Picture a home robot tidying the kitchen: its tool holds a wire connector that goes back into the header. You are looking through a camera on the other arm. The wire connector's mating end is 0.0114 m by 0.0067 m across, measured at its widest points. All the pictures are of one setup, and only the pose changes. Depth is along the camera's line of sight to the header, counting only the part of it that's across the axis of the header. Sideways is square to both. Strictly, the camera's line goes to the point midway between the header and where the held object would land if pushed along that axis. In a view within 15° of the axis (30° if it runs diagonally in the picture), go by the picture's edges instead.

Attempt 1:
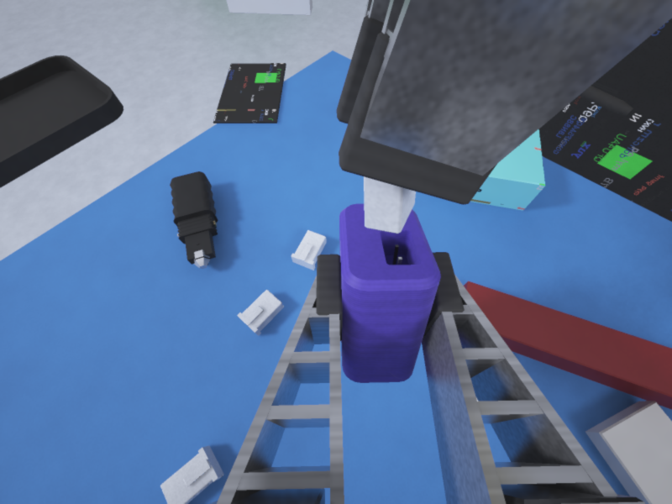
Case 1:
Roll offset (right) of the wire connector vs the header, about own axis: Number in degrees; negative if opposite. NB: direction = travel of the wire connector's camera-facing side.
-25.5

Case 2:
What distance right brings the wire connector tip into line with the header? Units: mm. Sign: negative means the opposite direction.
3
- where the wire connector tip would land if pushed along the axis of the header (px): (385, 254)

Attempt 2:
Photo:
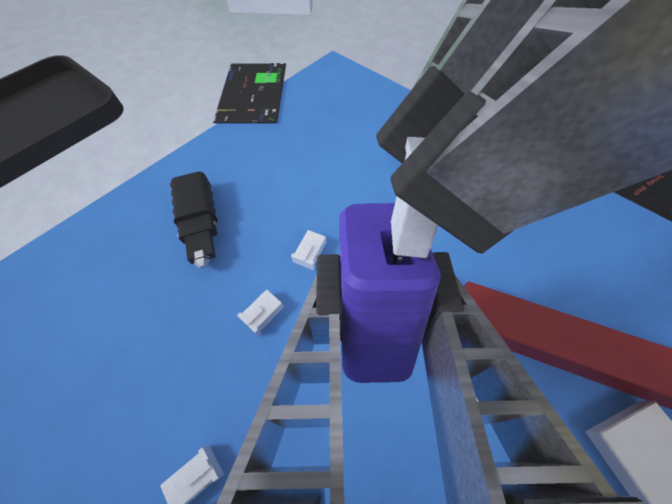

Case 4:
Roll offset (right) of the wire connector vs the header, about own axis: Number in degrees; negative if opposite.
-5.7

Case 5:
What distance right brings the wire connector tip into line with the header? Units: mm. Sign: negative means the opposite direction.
-1
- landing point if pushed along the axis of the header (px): (406, 248)

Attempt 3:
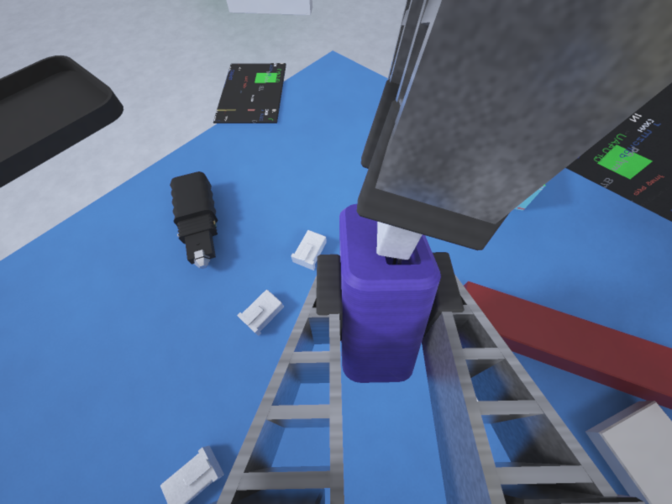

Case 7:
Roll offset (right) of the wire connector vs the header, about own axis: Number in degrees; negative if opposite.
-6.3

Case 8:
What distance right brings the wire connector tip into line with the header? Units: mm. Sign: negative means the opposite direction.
2
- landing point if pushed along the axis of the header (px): (391, 246)

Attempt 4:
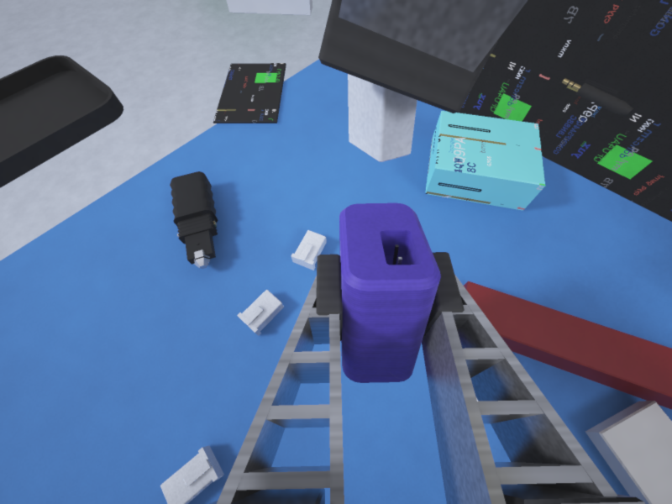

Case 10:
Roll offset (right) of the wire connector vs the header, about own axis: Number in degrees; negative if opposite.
25.9

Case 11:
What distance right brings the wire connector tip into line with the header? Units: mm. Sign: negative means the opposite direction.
6
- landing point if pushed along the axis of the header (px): (371, 236)

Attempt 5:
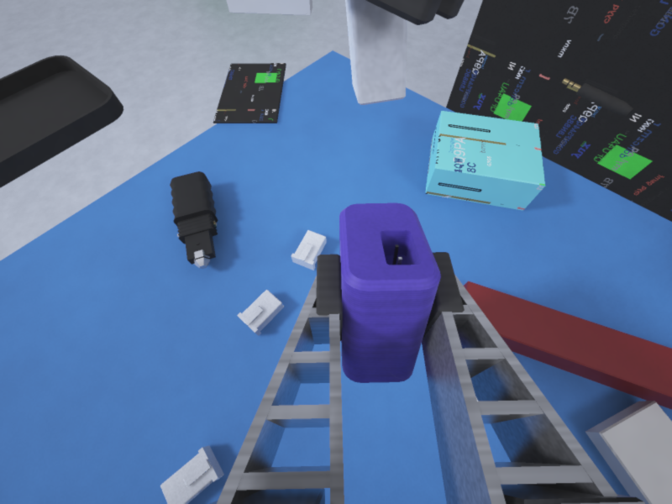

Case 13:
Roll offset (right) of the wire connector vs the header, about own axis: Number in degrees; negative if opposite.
1.1

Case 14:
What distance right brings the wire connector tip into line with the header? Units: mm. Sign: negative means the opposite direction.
7
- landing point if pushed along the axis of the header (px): (366, 246)

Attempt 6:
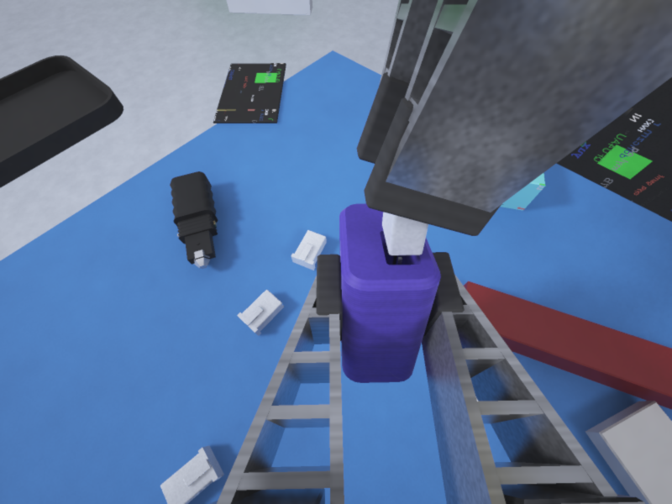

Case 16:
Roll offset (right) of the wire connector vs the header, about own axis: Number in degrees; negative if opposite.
0.0

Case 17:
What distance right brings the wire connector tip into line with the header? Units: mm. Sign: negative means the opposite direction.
0
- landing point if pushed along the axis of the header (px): (399, 246)

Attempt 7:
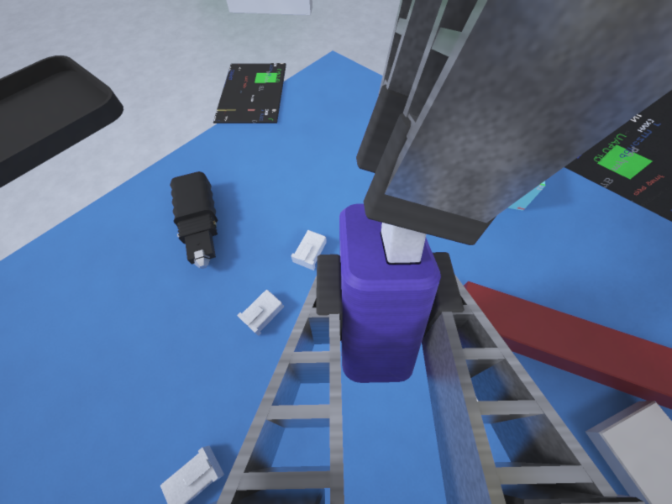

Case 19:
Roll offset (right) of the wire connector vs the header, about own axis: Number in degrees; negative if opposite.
0.0

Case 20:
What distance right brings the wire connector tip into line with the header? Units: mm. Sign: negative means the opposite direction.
0
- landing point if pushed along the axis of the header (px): (399, 246)

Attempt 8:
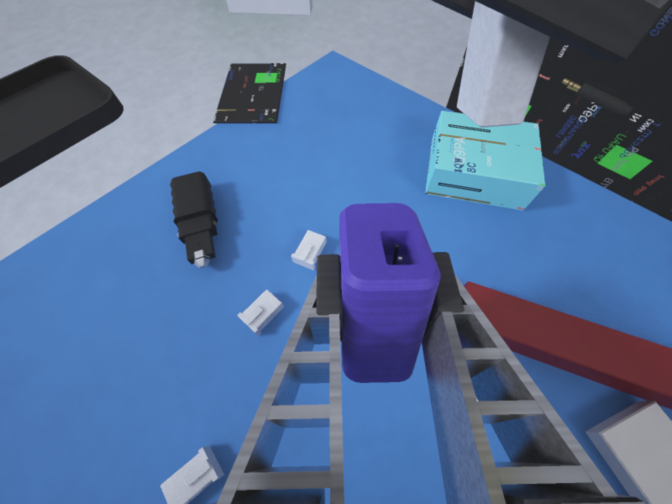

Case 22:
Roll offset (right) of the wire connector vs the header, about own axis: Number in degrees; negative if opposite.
0.0

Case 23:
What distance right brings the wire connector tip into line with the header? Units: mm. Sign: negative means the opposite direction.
-10
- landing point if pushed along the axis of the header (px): (450, 241)
